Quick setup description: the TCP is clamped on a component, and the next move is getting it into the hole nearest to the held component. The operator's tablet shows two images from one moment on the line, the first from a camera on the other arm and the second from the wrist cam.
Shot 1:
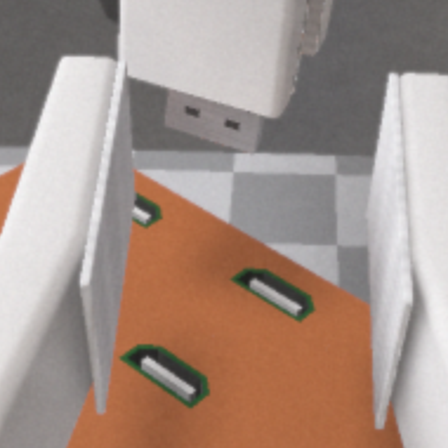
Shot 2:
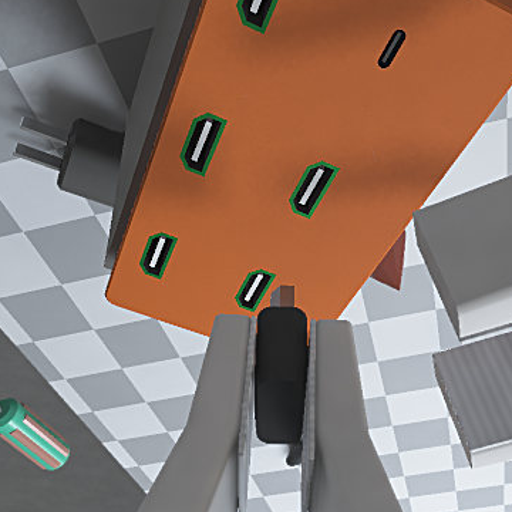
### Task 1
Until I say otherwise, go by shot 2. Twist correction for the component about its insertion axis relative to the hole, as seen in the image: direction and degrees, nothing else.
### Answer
clockwise 22°

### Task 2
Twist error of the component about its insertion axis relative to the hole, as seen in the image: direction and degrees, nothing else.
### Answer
counterclockwise 22°

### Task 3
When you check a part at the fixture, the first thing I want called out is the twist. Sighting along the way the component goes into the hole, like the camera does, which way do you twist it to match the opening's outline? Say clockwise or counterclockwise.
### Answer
clockwise

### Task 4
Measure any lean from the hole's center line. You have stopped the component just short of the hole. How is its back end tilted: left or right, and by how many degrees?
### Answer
Right, 3°

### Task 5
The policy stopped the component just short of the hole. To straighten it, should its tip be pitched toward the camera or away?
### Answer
Its tip should be pitched toward the camera.

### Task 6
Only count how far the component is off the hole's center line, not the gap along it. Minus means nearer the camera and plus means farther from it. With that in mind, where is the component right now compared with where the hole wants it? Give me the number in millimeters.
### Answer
-3.9 mm

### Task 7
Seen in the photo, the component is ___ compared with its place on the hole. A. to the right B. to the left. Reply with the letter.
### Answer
B
